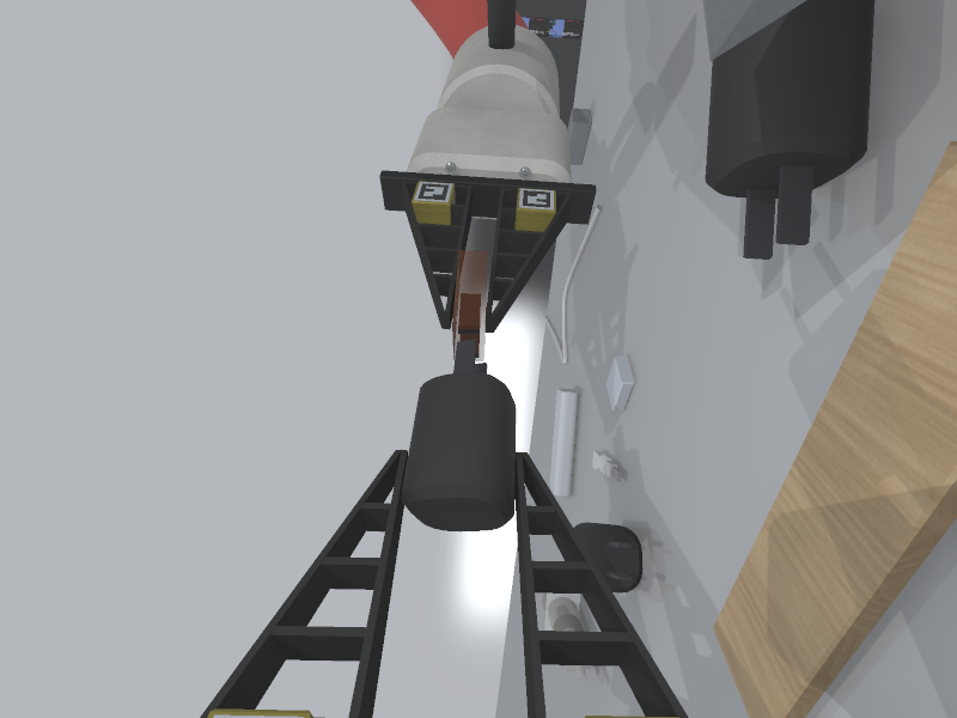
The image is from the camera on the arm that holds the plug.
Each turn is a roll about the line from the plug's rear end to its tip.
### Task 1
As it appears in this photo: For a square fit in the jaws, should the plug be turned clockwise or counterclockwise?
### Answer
clockwise
